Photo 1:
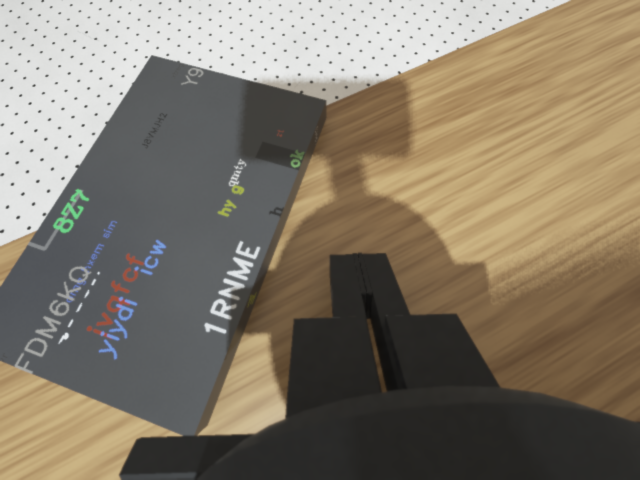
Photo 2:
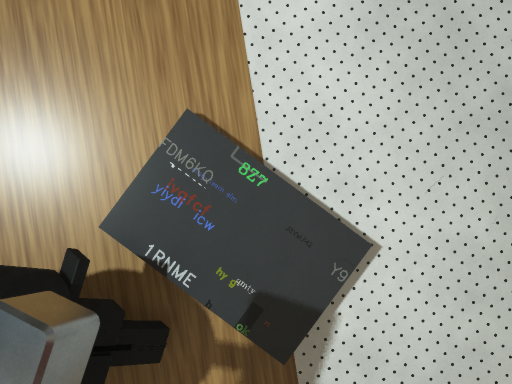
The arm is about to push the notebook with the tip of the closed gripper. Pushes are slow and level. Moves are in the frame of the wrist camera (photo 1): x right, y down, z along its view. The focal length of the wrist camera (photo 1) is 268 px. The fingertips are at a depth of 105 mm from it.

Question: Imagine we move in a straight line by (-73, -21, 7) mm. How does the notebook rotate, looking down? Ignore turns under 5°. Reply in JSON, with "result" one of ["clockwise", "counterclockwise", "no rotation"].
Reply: {"result": "no rotation"}
